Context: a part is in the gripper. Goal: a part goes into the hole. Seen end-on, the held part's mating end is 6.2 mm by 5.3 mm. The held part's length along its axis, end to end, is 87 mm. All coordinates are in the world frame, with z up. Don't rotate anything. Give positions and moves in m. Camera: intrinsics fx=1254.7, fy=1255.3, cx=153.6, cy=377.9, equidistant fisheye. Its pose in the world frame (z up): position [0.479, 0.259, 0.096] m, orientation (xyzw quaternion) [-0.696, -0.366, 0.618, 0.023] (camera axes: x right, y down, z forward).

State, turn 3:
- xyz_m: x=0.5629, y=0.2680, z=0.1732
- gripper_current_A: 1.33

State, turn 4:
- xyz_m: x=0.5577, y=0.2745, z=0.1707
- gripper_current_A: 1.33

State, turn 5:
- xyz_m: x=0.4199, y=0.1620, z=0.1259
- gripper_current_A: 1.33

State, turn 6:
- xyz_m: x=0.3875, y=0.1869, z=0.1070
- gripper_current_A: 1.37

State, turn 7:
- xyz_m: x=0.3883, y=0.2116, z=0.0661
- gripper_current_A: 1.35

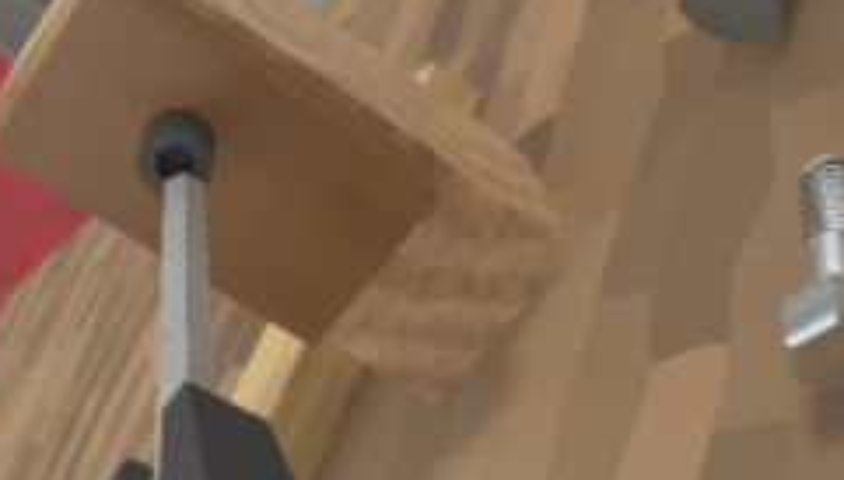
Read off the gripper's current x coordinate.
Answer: 0.3883

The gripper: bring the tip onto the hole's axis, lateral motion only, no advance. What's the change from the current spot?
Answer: x=0.0001, y=0.0010, z=0.0025
